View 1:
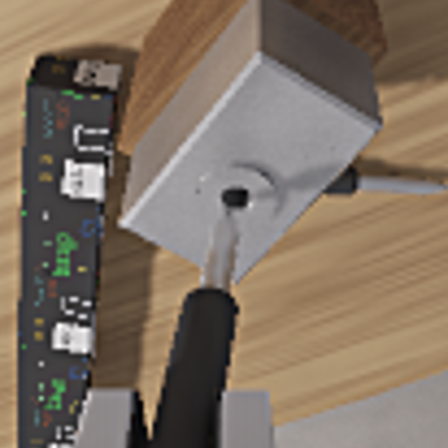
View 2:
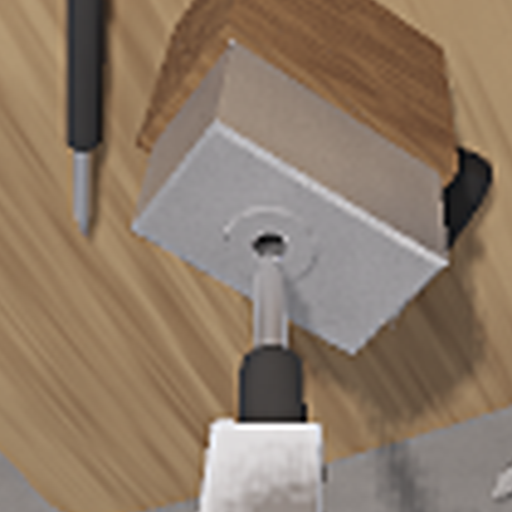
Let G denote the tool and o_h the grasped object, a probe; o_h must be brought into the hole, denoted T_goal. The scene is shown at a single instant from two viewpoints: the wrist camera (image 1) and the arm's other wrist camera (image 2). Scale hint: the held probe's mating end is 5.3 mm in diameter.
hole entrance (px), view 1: (236,200)
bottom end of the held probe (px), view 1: (230,210)
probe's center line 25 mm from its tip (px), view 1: (214,289)
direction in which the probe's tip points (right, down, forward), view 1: [0.07, -0.39, 0.92]
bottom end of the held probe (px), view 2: (267,254)
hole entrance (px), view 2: (269,248)
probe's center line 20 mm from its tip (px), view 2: (270,326)
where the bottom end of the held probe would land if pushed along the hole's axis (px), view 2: (269,243)
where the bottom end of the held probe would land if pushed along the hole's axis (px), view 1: (231,200)

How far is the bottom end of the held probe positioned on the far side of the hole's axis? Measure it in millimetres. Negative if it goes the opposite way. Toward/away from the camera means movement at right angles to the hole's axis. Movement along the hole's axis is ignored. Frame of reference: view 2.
-1.0

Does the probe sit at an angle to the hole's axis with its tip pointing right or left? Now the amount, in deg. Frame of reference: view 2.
4.6° left

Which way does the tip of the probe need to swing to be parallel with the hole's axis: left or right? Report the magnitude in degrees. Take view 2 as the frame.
4.6° right

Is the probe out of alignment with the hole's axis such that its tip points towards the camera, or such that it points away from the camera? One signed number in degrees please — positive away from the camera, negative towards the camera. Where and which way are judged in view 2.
5.4

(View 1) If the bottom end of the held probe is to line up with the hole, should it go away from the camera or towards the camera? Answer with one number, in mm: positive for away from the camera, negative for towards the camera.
-0.1

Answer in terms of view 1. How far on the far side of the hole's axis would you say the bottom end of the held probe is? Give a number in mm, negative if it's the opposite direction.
0.1
